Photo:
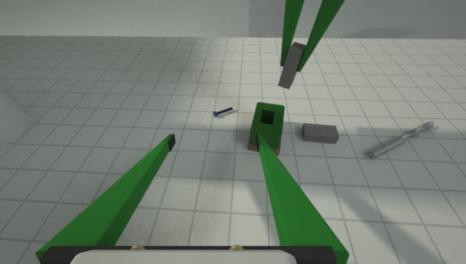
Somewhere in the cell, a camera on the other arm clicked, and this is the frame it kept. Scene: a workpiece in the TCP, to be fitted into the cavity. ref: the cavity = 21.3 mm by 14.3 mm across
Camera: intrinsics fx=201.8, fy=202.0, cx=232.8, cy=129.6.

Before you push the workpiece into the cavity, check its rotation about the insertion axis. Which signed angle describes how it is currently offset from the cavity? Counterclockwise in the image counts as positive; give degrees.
-13°
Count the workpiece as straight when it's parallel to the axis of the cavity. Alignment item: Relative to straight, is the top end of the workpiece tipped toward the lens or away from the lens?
The top end is tipped 5° away from the lens.
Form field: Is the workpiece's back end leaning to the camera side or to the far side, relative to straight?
The back end leans 5° to the far side.
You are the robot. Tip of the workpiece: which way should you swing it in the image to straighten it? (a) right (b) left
a
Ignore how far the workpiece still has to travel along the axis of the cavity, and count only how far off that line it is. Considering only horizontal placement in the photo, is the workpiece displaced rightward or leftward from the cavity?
It's displaced rightward.
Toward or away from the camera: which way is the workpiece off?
Away from the camera
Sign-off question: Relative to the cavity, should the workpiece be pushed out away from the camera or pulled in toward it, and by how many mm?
In toward the camera, 13.3 mm
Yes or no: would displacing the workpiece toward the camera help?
Yes
